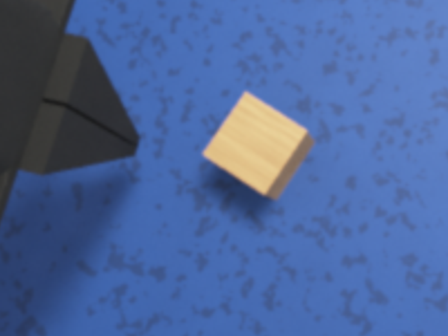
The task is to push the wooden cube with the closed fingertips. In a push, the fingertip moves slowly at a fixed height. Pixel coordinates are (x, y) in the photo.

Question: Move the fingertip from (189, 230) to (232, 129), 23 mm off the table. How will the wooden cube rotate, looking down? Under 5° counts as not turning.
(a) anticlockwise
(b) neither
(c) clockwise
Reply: c
